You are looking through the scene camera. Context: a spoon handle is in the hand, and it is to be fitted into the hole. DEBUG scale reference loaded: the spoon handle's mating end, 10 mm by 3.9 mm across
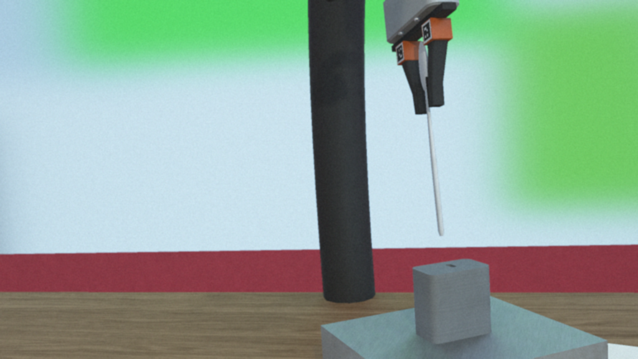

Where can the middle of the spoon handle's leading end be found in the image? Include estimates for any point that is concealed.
(441, 236)
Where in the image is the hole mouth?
(451, 265)
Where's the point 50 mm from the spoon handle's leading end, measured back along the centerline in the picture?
(435, 174)
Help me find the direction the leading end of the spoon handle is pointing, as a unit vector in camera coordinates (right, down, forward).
[0.09, 0.99, -0.09]
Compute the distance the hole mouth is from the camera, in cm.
53.0 cm
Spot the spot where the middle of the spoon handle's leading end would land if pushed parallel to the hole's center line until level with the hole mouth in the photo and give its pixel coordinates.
(442, 264)
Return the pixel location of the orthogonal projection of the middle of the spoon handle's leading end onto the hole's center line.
(449, 236)
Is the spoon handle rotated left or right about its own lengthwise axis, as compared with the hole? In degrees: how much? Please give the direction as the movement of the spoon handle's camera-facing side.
Can't tell exactly from this view: probably between 47° left and 9° left. A closer look or another angle would help.
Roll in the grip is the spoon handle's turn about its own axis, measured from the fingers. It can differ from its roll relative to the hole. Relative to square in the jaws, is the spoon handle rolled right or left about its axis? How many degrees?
Unclear from this view: probably between 21° left and 16° right. A closer look or another angle would help.
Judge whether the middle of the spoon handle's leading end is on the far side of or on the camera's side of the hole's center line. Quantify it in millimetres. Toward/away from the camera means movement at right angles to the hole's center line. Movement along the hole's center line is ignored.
Hard to tell from this view: somewhere between 2.0 mm to the camera's side and 12.0 mm to the far side. I'd look again from closer, or from another side.
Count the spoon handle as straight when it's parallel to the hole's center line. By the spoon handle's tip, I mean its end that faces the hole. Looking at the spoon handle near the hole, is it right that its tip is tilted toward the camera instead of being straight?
Yes
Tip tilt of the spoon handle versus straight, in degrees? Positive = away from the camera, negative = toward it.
-10°
